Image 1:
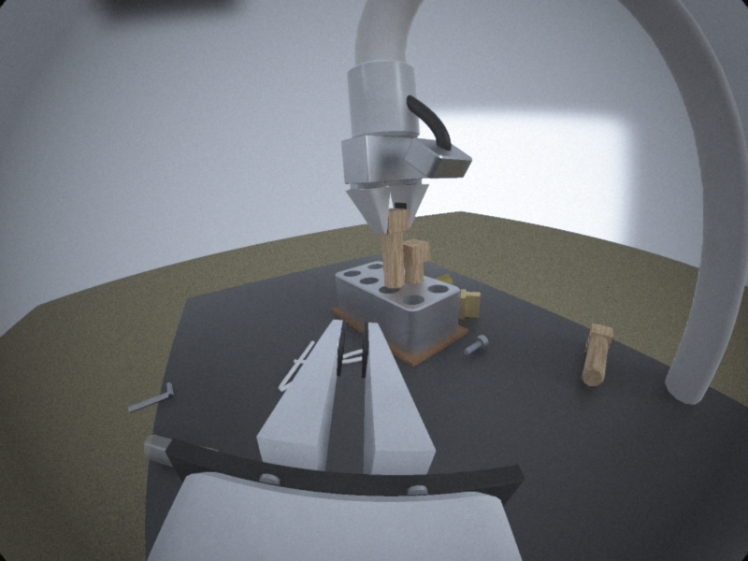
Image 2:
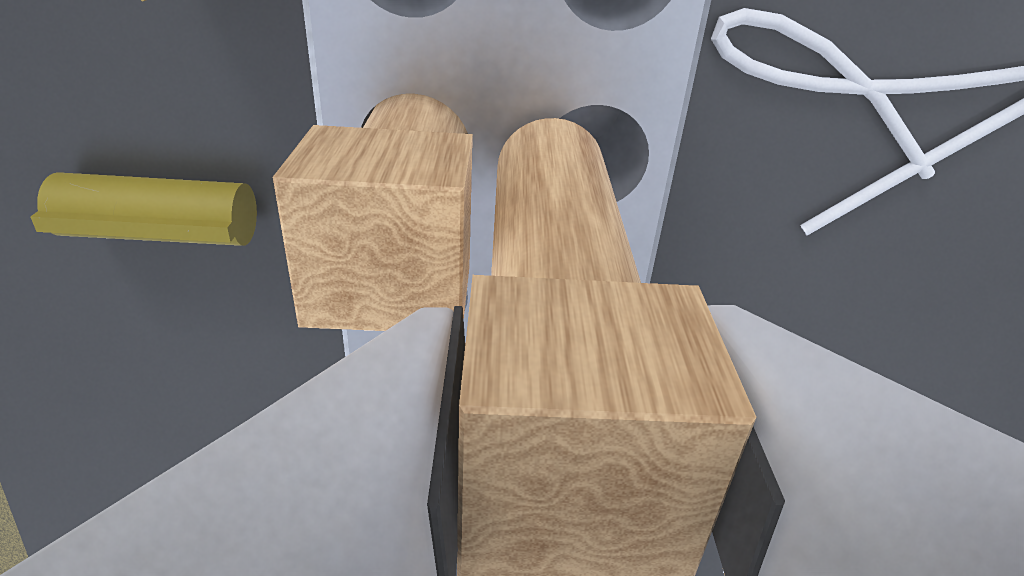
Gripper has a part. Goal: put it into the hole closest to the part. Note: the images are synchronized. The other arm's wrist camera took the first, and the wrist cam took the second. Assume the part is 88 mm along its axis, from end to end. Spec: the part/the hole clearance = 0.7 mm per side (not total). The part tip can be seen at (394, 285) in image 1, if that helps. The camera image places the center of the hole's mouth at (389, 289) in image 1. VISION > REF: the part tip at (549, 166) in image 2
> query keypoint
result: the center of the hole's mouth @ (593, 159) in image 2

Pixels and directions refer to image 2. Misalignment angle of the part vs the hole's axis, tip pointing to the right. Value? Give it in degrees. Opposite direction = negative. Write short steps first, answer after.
Tip at (549, 166)
50 mm back along its center line: (565, 297)
If it were straight, that would be at (565, 297)
The difference has a component of 0.0 px to the right
At about 6.48 px/mm, that's 0.0 / 6.48 = 0.0 mm
Its rear end leans asin(0.0 / 50) = 0° that way
Final answer: 0
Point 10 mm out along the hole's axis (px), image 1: (388, 281)
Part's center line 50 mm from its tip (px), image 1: (392, 243)
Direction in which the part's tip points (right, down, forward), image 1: [0.07, 0.93, 0.36]
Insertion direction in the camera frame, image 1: [0.07, 0.93, 0.36]
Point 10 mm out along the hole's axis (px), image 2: (598, 178)
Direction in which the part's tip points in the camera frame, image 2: [-0.01, -0.55, 0.83]
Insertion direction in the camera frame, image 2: [-0.01, -0.55, 0.83]
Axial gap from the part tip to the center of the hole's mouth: 1.1 mm
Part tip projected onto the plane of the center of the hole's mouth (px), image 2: (549, 164)
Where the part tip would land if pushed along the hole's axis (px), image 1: (394, 286)
